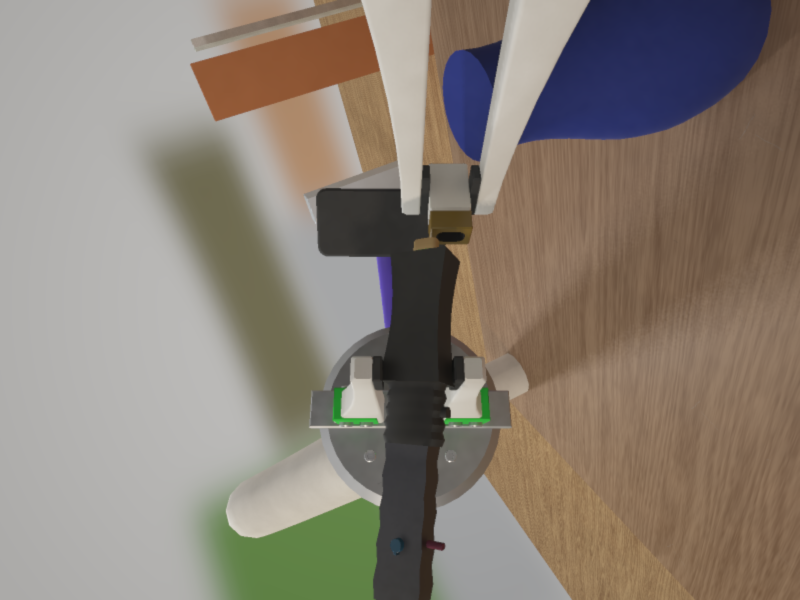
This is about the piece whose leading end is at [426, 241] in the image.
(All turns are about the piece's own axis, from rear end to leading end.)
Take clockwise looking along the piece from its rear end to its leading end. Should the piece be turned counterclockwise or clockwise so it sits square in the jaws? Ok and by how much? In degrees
Clockwise, 28.0°

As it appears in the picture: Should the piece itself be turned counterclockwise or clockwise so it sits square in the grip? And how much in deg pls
Clockwise, 28.0°
